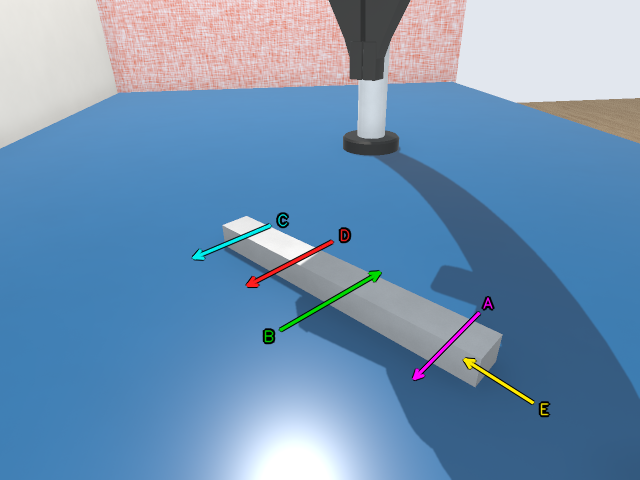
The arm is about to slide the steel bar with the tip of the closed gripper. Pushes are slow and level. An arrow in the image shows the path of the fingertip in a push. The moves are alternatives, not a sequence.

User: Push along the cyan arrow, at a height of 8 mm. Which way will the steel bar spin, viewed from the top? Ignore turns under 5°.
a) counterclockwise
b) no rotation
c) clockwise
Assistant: a

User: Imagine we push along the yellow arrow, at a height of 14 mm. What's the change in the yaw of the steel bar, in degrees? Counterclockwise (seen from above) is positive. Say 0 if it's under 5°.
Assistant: 0

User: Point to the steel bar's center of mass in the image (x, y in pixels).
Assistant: (331, 279)
